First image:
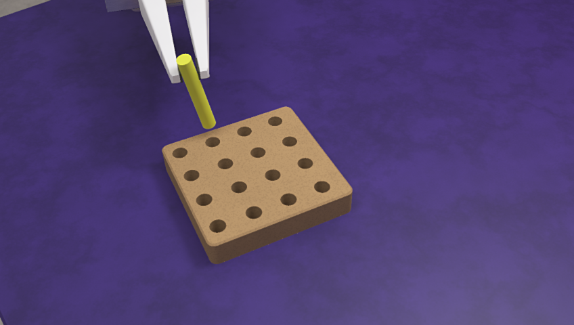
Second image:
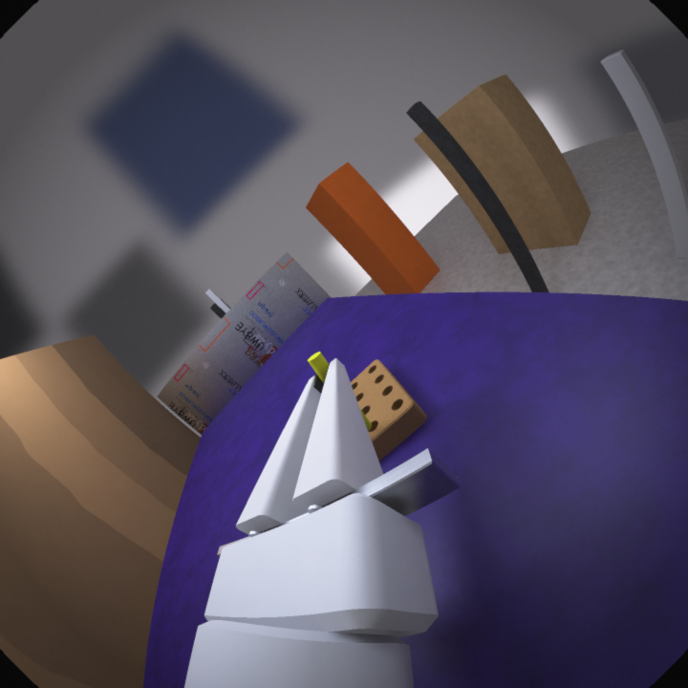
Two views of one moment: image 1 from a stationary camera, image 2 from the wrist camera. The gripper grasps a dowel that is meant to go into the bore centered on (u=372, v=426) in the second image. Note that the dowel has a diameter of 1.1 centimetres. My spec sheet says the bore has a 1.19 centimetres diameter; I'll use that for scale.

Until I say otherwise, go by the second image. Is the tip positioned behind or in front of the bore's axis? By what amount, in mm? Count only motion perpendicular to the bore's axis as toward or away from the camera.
9.7 mm in front

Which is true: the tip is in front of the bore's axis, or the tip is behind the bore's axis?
in front

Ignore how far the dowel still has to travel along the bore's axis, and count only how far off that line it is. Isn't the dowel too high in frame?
No

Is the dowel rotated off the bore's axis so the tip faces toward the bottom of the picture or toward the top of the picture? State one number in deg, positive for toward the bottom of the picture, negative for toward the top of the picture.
11

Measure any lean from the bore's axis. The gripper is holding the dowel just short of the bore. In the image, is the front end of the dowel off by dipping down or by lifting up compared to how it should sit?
down

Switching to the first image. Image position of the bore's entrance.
[212, 142]

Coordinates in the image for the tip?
[209, 123]

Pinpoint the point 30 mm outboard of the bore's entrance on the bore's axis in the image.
[208, 113]

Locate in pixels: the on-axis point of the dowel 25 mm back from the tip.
[200, 102]

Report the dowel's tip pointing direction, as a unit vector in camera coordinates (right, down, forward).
[0.16, 0.60, 0.79]

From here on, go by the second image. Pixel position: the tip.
[365, 428]

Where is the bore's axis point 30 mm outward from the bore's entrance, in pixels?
[348, 405]

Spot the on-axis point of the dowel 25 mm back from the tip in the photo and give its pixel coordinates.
[348, 404]

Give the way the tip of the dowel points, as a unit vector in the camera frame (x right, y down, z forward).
[0.54, 0.81, 0.25]

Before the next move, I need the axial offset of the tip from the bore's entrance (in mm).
10.3

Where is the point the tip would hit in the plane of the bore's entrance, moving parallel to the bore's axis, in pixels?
[373, 434]

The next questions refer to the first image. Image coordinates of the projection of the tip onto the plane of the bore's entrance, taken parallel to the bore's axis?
[210, 133]
